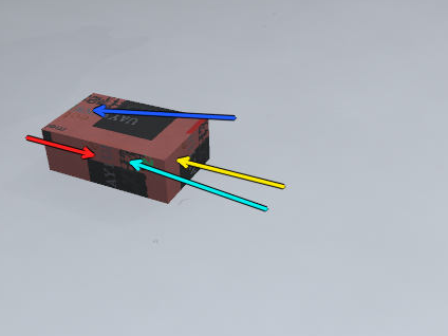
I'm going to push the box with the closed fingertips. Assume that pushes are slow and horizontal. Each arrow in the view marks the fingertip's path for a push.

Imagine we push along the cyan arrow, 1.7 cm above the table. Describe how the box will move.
It slides, and turns clockwise by about 15° (seen from above).
